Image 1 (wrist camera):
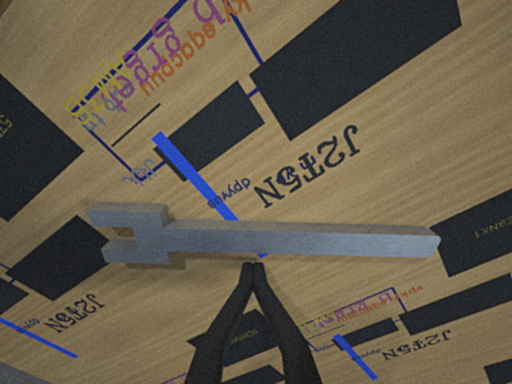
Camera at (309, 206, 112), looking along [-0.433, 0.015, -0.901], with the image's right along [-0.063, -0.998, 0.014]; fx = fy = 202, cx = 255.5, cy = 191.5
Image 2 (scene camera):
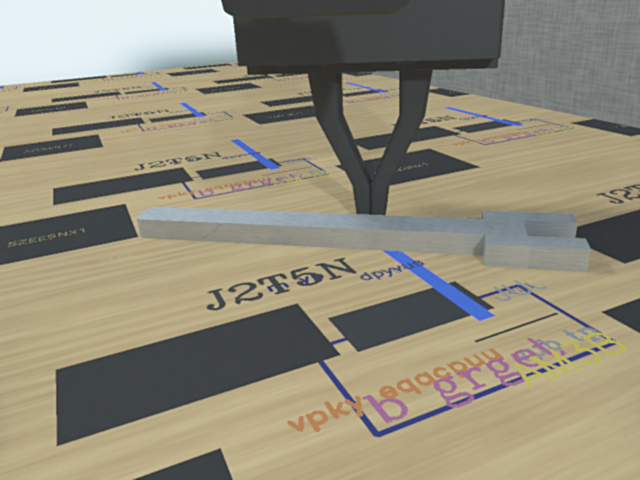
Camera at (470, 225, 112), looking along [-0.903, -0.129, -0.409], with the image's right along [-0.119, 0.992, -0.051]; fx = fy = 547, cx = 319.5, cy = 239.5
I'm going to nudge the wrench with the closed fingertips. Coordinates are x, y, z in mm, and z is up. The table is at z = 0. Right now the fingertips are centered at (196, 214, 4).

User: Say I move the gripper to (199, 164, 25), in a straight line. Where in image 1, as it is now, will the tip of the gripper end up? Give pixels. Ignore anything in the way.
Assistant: (334, 285)

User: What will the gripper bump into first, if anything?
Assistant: Nothing
